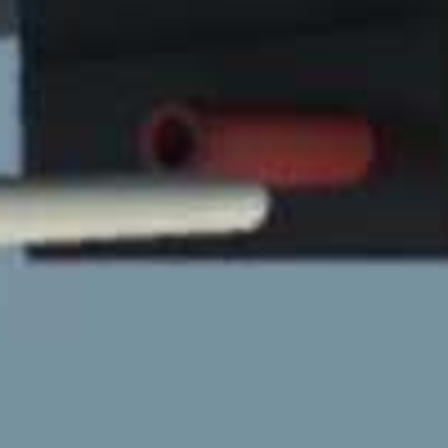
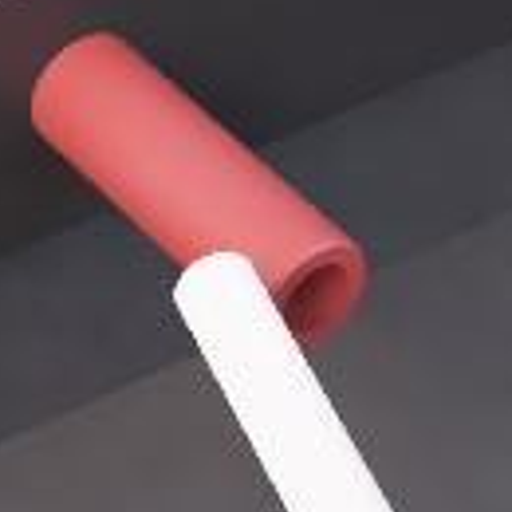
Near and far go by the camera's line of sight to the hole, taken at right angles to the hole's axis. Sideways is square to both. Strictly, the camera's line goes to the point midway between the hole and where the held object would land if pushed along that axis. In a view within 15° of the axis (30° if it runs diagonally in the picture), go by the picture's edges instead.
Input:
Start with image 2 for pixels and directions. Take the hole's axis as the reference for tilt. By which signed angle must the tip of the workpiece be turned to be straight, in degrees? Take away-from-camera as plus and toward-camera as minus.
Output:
-10.0°
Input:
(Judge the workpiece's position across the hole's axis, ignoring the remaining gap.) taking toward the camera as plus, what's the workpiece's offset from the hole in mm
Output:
+12.9 mm
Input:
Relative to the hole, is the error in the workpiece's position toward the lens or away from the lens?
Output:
Toward the lens
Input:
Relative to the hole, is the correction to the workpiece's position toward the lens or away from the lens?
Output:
Away from the lens
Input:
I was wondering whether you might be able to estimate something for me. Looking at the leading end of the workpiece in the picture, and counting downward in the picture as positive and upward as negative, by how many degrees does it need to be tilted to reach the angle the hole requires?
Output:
+12.6°
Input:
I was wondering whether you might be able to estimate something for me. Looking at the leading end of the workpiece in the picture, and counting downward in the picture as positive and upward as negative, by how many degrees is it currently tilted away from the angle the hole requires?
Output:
-12.6°
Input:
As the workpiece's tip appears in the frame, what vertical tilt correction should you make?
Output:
Tip tilted down
